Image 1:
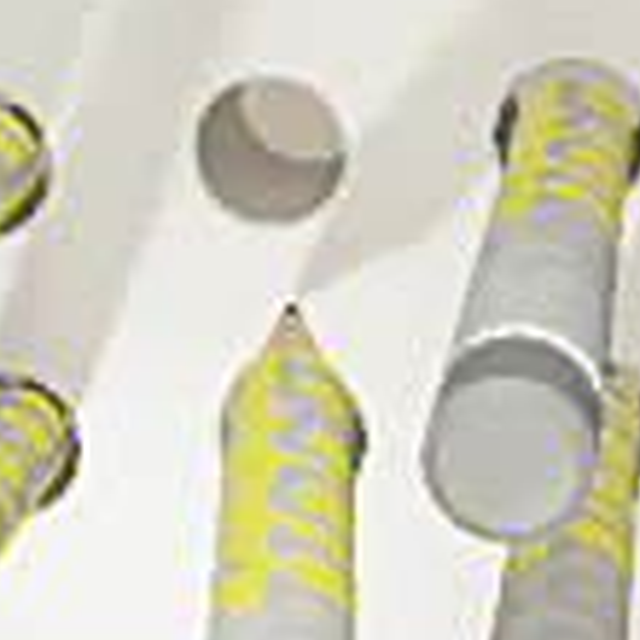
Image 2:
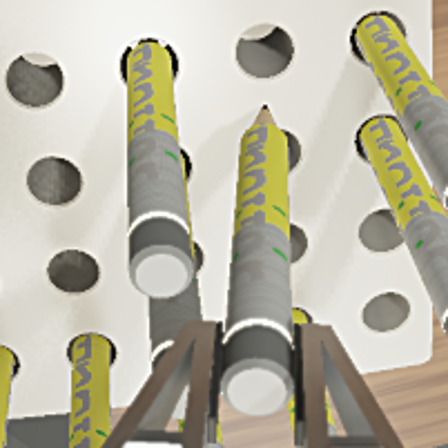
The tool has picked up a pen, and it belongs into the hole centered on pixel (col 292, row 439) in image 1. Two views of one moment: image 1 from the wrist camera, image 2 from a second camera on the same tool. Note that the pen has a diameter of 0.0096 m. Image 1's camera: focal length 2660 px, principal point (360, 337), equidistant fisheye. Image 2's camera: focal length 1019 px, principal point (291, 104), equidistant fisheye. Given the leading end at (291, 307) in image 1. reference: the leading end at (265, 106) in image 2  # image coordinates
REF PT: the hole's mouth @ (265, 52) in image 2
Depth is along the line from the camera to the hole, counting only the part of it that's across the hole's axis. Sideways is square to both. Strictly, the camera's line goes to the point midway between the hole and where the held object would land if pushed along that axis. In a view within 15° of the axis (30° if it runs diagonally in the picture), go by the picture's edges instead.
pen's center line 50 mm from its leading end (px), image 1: (283, 575)
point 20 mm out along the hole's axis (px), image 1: (255, 523)
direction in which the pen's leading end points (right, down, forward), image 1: [-0.01, -0.36, 0.93]
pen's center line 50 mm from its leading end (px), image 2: (262, 211)
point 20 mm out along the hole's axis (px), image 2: (277, 90)
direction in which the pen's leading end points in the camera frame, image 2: [-0.01, -0.36, 0.93]
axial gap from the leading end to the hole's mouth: 1.4 mm
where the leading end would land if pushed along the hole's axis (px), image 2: (264, 103)
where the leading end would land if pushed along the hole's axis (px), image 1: (294, 302)
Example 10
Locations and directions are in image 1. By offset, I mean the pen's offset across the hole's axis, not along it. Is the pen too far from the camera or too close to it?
Too close to the camera, by 11.2 mm.
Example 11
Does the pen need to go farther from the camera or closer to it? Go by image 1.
Farther from the camera, by 11.2 mm.
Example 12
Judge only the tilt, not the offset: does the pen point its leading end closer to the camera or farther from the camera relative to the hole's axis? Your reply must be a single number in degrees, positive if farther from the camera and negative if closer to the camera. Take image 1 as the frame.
-1
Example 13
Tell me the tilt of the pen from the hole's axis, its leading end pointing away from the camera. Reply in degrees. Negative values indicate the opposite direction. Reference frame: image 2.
6
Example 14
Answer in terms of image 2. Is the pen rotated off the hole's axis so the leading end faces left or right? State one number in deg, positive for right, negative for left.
6
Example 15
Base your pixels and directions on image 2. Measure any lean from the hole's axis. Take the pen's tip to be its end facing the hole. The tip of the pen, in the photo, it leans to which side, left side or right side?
right
